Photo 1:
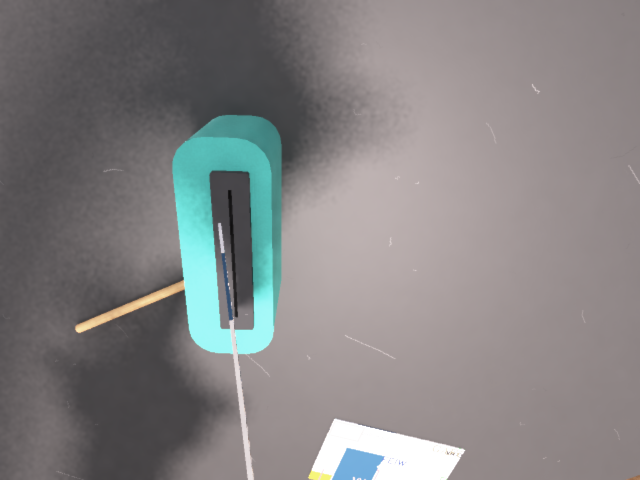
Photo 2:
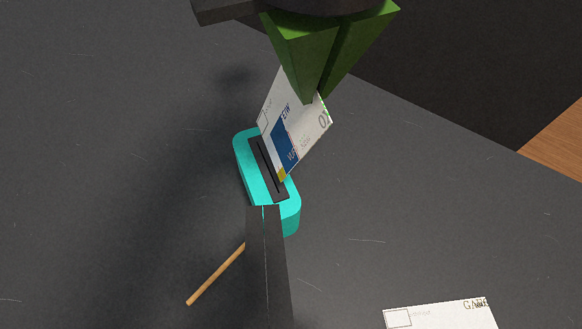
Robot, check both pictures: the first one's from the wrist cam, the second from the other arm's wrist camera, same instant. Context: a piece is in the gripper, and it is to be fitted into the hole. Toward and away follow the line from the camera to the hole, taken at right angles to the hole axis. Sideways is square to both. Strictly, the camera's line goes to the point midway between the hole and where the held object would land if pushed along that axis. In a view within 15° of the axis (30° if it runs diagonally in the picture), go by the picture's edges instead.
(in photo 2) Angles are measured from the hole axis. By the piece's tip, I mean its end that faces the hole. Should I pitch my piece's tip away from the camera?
No.
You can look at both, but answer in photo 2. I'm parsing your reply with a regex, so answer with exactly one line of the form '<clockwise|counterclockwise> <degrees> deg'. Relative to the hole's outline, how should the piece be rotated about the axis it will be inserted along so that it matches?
clockwise 2 deg
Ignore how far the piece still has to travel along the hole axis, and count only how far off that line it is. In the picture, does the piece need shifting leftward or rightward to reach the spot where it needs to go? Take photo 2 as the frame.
It needs shifting leftward.
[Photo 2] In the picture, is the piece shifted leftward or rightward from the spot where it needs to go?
It's shifted rightward.
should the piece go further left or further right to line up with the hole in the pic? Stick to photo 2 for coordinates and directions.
further left
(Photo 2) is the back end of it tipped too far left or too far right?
right
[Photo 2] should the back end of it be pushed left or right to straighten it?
left
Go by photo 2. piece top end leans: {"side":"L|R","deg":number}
{"side":"R","deg":17}
